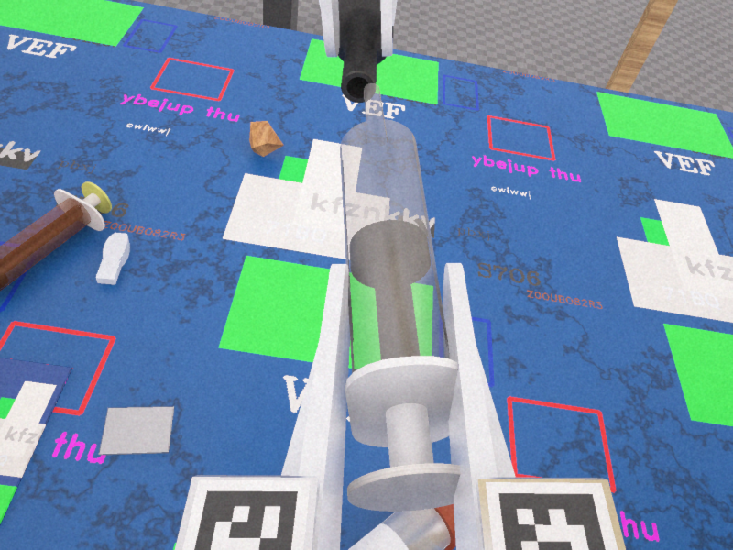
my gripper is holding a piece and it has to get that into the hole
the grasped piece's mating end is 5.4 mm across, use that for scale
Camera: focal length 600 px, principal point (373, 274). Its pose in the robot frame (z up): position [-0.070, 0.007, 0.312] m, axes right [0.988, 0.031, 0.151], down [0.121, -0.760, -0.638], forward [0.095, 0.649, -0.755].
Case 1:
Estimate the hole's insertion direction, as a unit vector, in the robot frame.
[0.00, 1.00, -0.05]
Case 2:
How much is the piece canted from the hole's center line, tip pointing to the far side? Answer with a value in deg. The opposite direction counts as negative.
-8
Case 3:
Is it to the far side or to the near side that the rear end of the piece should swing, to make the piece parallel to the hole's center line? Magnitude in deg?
8° to the near side
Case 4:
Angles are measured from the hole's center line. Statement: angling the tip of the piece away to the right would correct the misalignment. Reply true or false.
true
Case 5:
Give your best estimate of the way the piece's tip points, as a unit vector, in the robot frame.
[-0.11, 0.99, 0.08]
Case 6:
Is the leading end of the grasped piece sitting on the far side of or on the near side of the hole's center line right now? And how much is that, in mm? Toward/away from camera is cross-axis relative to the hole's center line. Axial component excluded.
0.3 mm to the near side
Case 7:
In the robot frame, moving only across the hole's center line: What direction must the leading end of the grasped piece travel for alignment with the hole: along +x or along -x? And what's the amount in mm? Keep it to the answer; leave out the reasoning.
3.7 mm -x
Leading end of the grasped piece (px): (371, 89)
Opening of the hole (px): (358, 87)
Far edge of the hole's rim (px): (357, 98)
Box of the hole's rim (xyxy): [346, 77, 370, 98]
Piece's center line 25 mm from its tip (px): (378, 153)
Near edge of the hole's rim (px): (359, 77)
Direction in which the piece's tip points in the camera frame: [-0.07, -0.82, 0.57]
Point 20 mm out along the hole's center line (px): (355, 127)
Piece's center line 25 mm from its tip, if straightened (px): (369, 141)
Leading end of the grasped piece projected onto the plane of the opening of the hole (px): (371, 87)
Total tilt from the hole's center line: 10°
